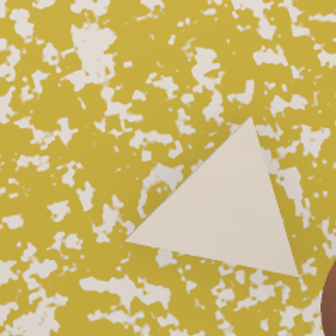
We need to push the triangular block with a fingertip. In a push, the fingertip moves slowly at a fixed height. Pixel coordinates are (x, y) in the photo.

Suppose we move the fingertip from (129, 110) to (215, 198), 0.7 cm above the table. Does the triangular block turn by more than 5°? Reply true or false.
false
